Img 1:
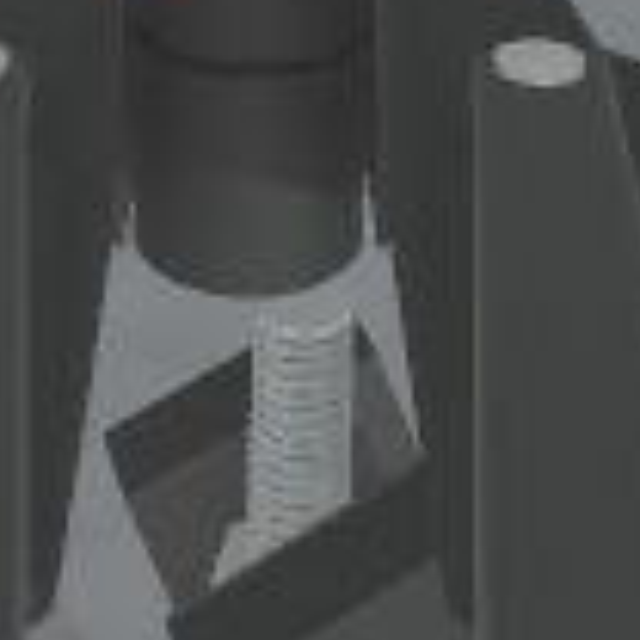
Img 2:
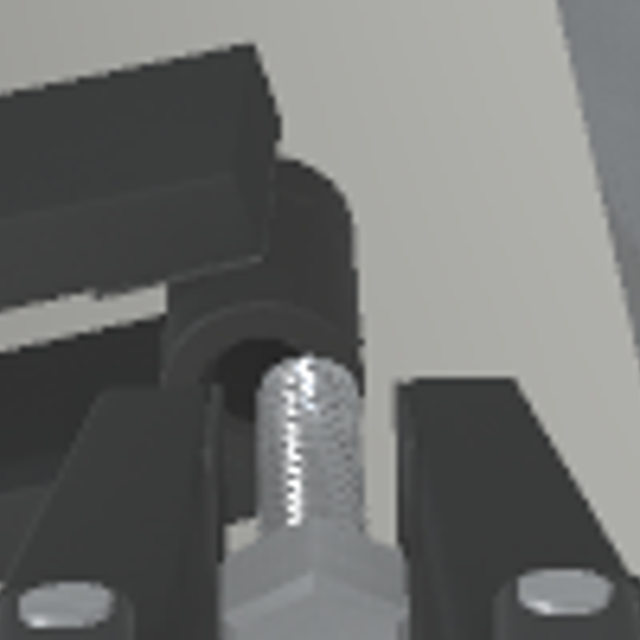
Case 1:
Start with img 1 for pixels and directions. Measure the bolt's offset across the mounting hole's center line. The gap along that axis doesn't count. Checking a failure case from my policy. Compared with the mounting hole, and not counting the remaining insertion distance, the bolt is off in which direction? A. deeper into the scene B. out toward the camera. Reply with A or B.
A
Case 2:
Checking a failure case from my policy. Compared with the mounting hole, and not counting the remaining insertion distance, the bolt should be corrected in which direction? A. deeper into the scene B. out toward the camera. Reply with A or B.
B
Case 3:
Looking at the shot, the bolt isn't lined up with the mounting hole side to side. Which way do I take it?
Left
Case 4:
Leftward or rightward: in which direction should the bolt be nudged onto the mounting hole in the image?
Leftward
